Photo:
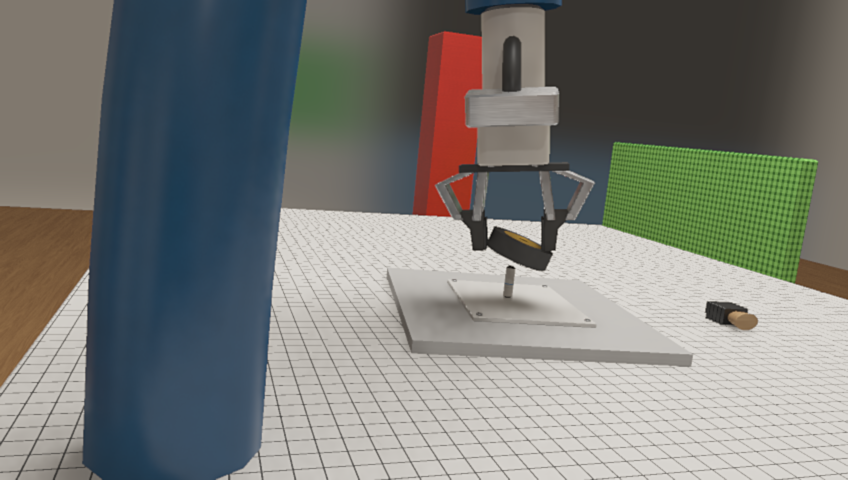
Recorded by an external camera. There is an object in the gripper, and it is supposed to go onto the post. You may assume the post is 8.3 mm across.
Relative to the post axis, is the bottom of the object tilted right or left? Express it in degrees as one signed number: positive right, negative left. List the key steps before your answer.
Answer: Bottom at (515, 257)
10 mm back along its center line: (520, 246)
If it were straight, that would be at (516, 245)
The difference has a component of 3.8 px right
At about 1.23 px/mm, that's 3.8 / 1.23 = 3.1 mm
Its top leans asin(3.1 / 10) = 18° that way, so its bottom points left
Answer: -18
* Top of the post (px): (511, 265)
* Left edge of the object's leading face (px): (485, 244)
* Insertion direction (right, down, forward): [-0.10, 0.98, 0.16]
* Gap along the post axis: 9.6 mm
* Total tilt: 18°
